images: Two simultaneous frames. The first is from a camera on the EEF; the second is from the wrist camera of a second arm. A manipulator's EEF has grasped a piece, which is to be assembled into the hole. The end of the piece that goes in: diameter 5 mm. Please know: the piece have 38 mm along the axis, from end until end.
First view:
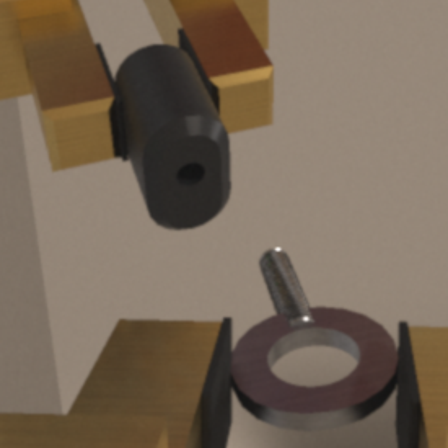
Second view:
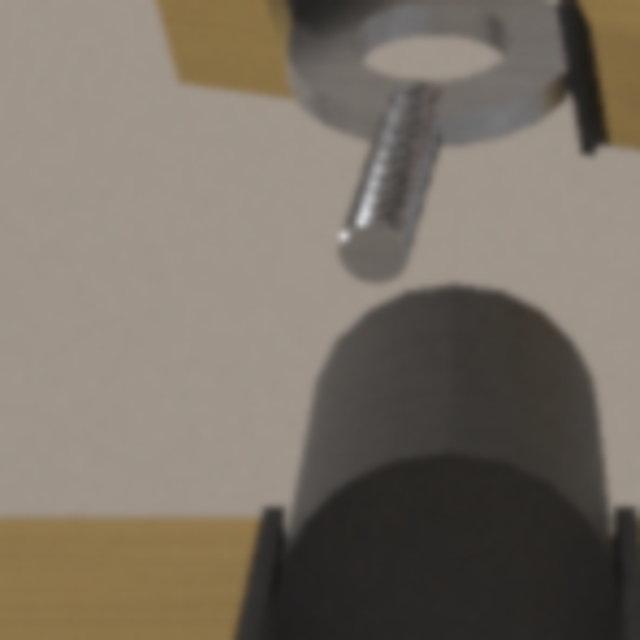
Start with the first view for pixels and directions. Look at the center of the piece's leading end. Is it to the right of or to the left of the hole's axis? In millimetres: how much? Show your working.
Tip at (273, 261), hole at (190, 174)
Gap along the axis ≈ 27.7 mm
Pushed straight in, it lands at (222, 154)
Its miss has a component of 37.7 px to the right
Scale that way ≈ 5.58 px/mm
Offset = 37.7 / 5.58 = 6.8 mm
So: right, 6.8 mm
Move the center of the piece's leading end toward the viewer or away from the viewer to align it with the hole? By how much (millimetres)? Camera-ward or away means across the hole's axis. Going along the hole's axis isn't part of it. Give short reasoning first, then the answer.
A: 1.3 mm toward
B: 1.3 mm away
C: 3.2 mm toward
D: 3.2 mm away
The first view: tip at (273, 261), hole at (190, 174)
The second view: tip at (372, 255), hole at (457, 460)
Let g be the gap along the axis, d the offset away from the first view's camera, and s the offset to the right in the first view
s ≈ 6.8 mm
In the first view it looks 17.9 mm out along the axis: 0.69 g + 0.73 d - 0.02 s = 17.9
In the second view it looks 13.4 mm out along the axis: 0.39 g - 0.89 d + 0.22 s = 13.4
Solving: g = 27.5 mm, d = -1.3 mm
So: B
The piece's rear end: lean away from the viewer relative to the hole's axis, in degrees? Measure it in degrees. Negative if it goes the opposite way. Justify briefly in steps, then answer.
If it were straight, the piece would be seen about 50° from end-on
It's seen about 33° from end-on
Its rear end leans 50 - 33 = 17° toward the viewer, so its tip points away from the viewer
So: -17
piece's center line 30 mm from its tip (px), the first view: (319, 377)
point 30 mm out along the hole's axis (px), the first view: (241, 294)
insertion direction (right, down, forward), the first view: [-0.36, -0.58, 0.73]
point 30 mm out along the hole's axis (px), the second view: (463, 288)
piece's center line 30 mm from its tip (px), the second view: (437, 40)
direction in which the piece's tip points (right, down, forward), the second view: [-0.13, 0.43, -0.89]
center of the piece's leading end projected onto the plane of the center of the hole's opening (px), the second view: (349, 409)
